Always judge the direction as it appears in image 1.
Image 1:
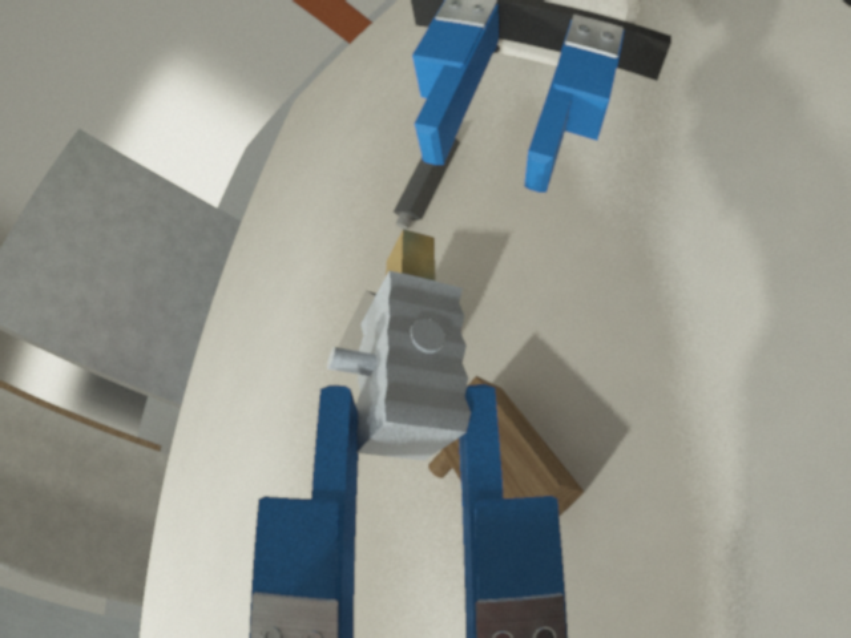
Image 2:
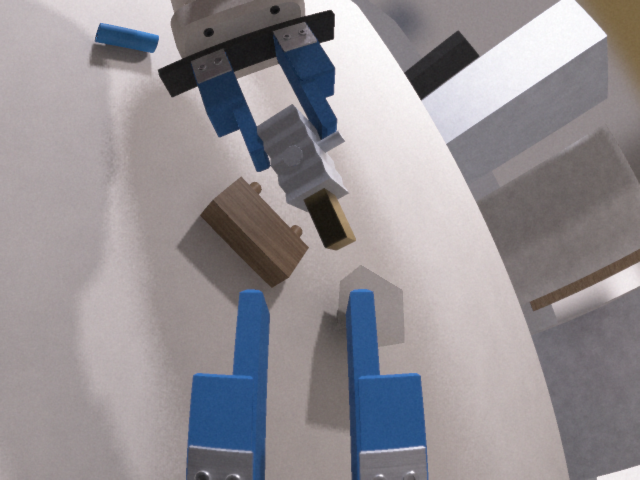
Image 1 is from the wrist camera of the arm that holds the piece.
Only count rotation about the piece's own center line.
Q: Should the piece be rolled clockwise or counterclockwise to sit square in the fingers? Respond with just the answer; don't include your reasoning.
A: counterclockwise

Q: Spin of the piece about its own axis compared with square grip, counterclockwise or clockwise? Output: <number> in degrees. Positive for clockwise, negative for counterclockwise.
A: +22
